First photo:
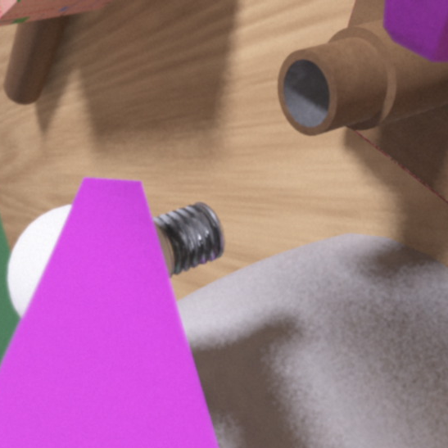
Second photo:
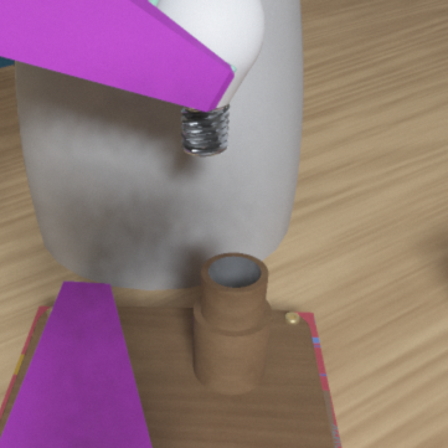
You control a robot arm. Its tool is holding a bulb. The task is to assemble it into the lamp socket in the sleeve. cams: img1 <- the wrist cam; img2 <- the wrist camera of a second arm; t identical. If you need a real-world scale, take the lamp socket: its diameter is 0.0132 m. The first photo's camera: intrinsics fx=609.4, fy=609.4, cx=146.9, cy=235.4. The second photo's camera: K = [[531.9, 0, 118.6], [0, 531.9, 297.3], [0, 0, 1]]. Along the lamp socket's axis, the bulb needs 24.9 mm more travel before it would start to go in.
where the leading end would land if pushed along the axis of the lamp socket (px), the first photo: (307, 194)
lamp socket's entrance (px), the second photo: (234, 271)
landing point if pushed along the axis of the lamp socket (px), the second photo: (203, 229)
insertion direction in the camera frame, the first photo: [0.87, -0.30, 0.39]
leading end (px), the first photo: (208, 230)
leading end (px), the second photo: (204, 147)
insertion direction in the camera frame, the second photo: [0.09, 0.77, 0.64]
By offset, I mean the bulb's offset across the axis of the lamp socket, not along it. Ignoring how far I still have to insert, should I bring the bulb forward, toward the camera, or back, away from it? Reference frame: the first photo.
I should bring it forward.
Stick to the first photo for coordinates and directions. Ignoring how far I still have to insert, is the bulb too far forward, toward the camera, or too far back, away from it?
It's too far back.
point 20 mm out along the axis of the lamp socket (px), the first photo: (220, 117)
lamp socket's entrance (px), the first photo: (305, 93)
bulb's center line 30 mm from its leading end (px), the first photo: (66, 281)
